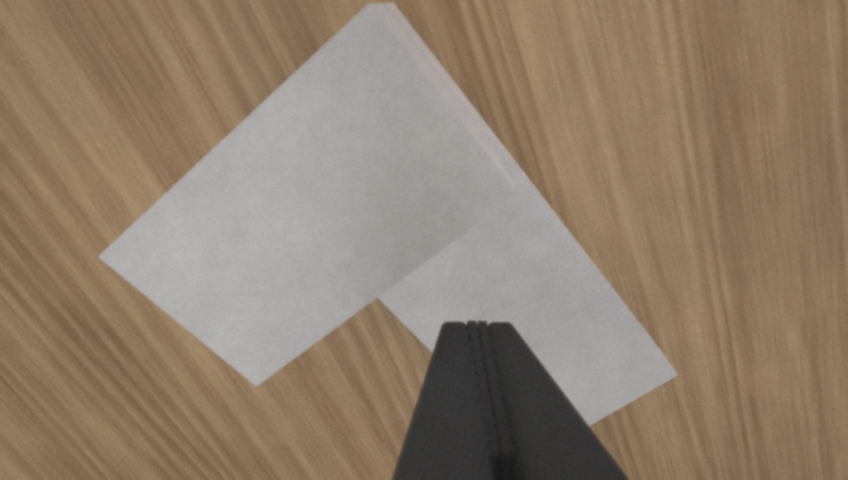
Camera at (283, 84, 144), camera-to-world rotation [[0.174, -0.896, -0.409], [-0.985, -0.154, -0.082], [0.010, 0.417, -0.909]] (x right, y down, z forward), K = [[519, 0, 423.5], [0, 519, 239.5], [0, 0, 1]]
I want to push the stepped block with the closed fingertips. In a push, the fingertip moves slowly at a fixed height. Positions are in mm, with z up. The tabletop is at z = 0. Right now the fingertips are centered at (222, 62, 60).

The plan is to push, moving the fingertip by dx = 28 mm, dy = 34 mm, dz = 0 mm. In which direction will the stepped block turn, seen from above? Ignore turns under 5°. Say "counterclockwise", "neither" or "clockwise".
neither

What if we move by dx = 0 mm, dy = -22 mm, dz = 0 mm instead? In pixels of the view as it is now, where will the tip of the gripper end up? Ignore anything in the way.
(581, 371)

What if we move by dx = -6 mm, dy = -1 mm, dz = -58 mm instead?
(453, 254)

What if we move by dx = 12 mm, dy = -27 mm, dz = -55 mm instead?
(555, 216)

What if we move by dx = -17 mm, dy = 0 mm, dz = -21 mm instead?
(451, 359)

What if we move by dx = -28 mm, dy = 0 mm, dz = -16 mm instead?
(443, 408)

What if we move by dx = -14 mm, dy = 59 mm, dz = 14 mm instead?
(141, 424)

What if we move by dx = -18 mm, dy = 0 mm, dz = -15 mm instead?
(452, 379)
